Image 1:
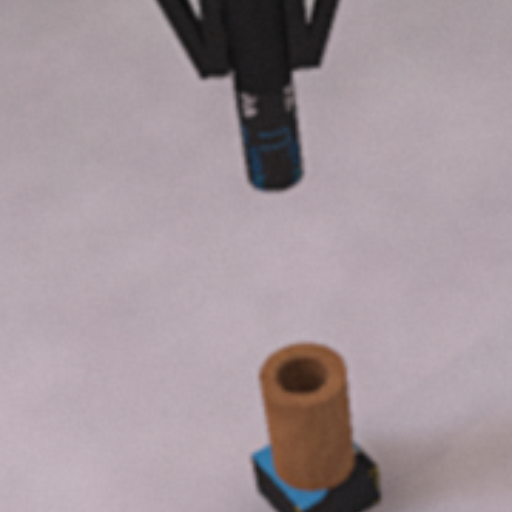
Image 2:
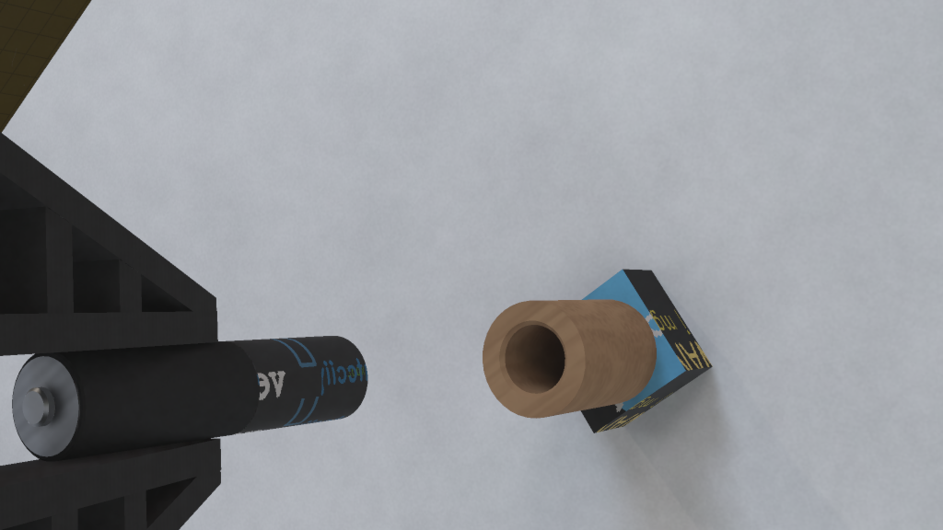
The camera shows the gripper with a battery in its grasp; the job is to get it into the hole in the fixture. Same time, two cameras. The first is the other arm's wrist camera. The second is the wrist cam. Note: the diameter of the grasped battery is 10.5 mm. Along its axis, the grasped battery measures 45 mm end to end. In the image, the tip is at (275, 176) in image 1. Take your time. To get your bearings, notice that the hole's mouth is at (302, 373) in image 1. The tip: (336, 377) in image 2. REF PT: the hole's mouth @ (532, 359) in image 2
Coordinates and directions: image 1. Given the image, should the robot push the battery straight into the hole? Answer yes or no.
Yes. It's lined up and straight, so push it straight in.
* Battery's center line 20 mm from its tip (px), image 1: (262, 78)
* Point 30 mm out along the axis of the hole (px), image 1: (288, 264)
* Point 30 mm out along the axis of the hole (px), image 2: (428, 369)
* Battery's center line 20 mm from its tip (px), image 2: (224, 388)
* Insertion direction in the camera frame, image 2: [0.53, 0.02, 0.85]
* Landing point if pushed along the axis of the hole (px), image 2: (532, 357)
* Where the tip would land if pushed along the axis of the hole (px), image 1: (301, 373)
